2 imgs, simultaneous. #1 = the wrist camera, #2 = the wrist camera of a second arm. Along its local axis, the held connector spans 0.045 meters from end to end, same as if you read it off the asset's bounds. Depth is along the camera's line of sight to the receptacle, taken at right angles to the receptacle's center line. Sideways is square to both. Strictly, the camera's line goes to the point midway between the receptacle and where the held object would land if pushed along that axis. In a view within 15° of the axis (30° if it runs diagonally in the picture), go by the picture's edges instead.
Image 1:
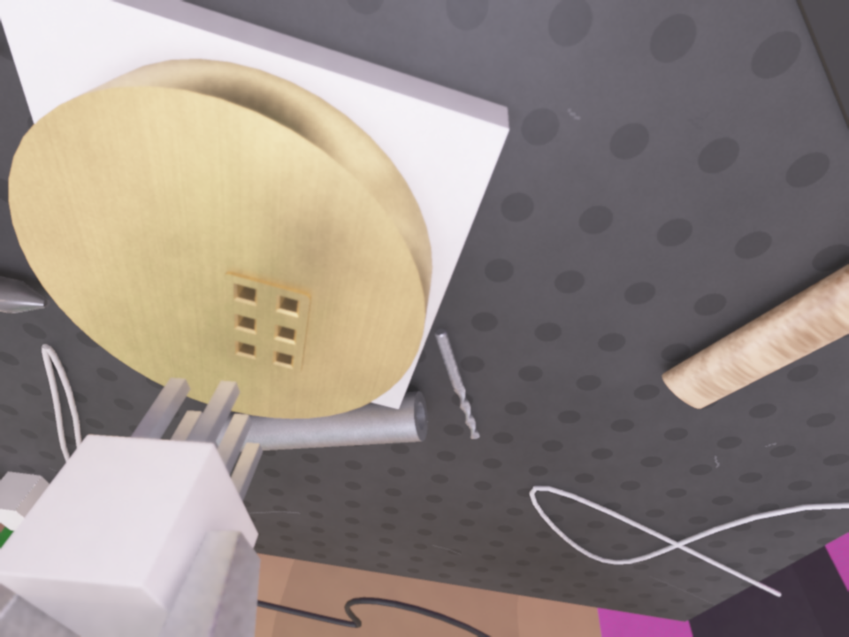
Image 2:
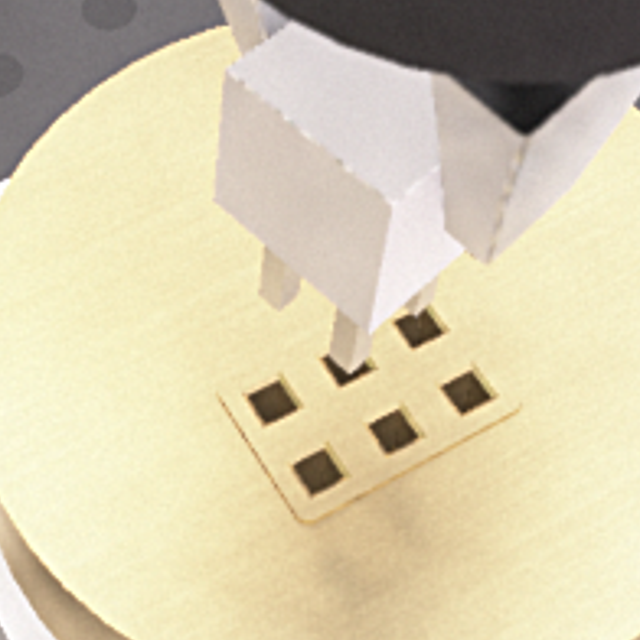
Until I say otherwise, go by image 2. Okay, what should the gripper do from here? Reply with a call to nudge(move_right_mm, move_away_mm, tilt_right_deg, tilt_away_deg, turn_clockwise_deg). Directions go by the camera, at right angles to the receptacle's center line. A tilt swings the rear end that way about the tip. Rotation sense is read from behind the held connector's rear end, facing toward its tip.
nudge(0.5, 0.4, -3, -1, 15)
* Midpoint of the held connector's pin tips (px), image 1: (220, 417)
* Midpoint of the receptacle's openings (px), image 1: (265, 329)
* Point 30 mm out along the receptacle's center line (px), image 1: (222, 411)
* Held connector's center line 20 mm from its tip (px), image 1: (181, 491)
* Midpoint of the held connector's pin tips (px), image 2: (378, 269)
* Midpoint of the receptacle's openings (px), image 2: (369, 394)
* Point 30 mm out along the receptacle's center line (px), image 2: (382, 273)
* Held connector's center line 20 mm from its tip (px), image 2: (395, 175)
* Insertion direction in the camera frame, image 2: [-0.01, 0.69, 0.72]
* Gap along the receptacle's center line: 0.0313 m
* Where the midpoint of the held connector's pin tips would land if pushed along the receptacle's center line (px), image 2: (365, 396)
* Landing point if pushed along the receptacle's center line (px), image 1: (265, 330)
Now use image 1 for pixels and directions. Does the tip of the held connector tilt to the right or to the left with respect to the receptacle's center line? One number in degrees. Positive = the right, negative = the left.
0
